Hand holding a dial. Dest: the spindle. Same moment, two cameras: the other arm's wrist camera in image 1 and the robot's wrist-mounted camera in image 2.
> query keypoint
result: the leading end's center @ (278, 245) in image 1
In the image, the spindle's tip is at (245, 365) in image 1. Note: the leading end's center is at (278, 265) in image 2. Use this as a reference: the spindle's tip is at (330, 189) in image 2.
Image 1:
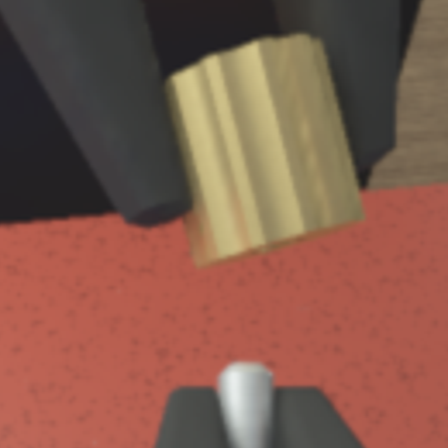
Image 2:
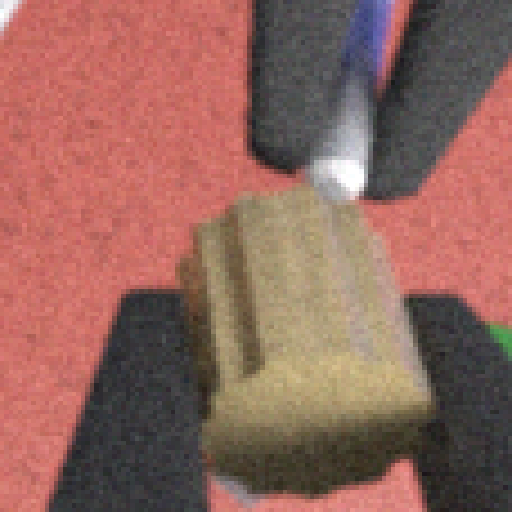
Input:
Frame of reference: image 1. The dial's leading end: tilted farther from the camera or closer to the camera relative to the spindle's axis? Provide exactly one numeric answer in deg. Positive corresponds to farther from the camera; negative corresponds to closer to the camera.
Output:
12
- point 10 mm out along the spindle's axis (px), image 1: (243, 290)
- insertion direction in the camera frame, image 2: [0.28, -0.74, 0.61]
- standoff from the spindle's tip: 15.6 mm
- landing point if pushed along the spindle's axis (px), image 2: (300, 168)
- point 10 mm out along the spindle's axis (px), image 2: (318, 250)
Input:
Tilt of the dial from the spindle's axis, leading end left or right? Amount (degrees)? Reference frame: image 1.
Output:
13° right
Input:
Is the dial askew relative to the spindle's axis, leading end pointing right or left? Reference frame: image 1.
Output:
right
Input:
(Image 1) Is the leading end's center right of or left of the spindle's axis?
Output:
right
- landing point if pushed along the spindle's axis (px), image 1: (281, 363)
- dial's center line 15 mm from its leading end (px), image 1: (249, 133)
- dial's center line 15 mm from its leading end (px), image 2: (300, 368)
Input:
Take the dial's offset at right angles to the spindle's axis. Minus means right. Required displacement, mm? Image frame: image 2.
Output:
-3.9 mm
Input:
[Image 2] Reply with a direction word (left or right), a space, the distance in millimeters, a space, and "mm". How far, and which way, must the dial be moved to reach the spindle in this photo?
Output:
right 3.9 mm
